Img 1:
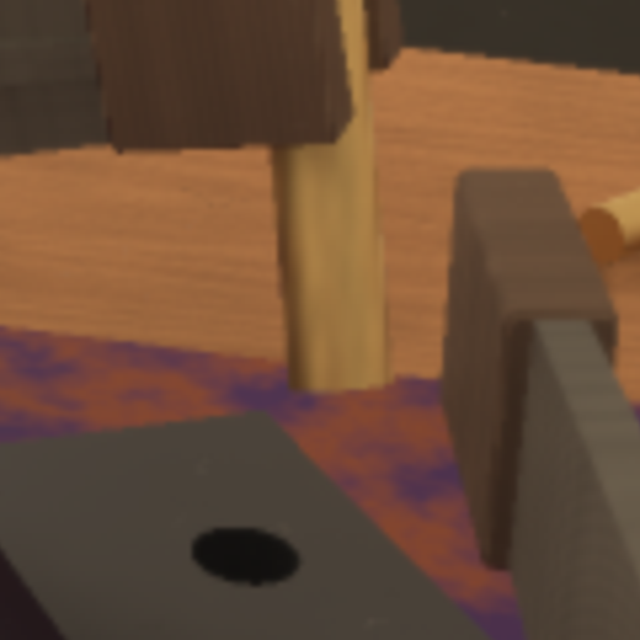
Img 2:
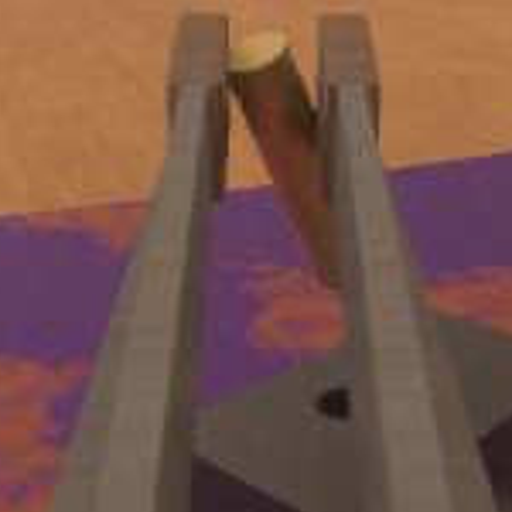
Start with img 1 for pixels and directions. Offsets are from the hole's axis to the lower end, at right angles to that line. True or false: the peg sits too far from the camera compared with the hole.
False
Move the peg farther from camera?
Yes
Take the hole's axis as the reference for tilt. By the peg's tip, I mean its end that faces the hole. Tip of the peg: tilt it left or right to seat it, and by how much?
Left by 13°
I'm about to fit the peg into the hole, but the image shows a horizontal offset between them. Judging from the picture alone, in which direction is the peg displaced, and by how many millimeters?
Right, 7 mm.
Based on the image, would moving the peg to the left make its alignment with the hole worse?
No
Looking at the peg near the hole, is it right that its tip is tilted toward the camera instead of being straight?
Yes
